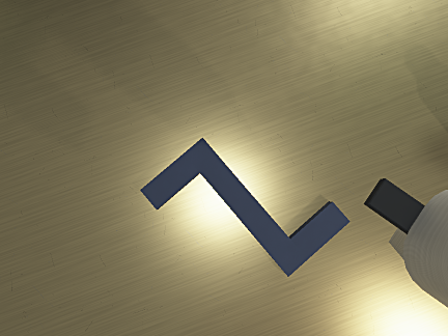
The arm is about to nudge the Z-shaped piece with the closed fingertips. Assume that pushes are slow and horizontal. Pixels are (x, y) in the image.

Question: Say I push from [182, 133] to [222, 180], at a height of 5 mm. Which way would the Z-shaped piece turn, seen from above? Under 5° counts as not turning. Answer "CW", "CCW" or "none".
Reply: none
